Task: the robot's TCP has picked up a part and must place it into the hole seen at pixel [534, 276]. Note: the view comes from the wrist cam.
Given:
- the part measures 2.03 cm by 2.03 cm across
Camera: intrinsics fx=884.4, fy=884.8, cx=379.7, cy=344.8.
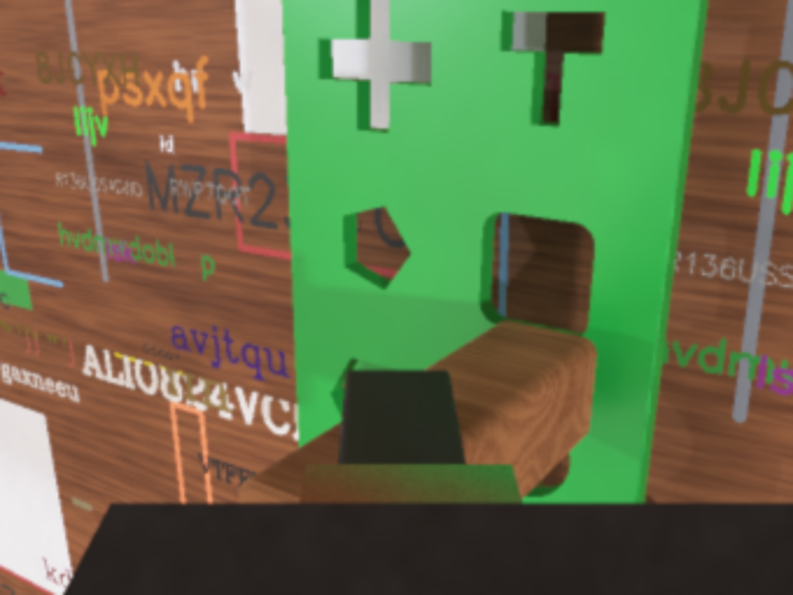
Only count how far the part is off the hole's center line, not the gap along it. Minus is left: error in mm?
7 mm

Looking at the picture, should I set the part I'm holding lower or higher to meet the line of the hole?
higher

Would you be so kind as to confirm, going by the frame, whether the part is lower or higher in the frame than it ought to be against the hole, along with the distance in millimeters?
Lower, 17 mm
